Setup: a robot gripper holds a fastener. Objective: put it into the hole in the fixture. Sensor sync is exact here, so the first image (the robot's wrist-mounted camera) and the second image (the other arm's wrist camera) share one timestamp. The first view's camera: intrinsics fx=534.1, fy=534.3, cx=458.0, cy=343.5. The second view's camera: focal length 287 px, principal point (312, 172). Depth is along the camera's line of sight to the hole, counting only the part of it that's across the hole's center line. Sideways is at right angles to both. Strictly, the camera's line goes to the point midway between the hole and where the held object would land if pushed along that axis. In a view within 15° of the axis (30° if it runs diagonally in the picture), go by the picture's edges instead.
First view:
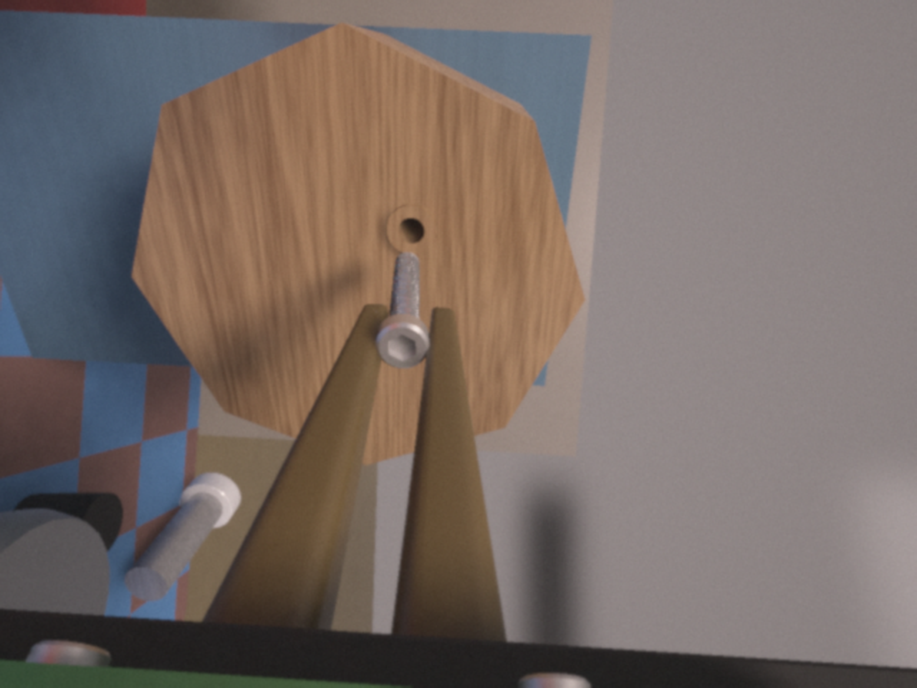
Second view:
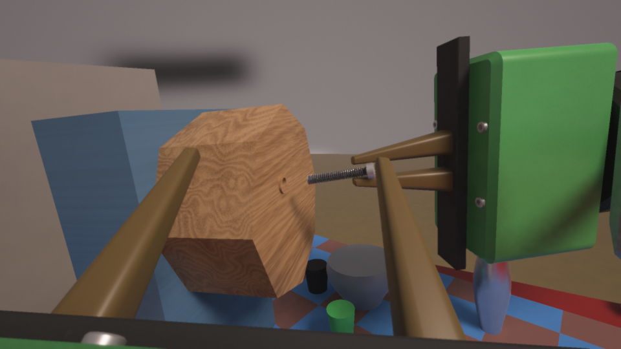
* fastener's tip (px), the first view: (407, 263)
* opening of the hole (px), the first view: (411, 230)
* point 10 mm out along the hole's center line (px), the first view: (405, 244)
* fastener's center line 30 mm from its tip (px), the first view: (403, 336)
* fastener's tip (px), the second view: (308, 179)
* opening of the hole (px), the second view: (284, 183)
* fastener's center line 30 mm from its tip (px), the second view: (367, 171)
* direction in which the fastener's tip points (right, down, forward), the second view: [-0.96, 0.15, 0.25]
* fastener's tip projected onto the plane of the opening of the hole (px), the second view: (286, 180)
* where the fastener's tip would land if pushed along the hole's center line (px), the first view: (413, 245)
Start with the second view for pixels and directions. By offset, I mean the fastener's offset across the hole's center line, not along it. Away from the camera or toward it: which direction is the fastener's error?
Away from the camera.
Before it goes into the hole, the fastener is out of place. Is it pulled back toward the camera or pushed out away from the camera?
Pushed out
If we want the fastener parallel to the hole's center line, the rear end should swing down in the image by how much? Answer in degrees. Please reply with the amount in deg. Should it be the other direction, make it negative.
6
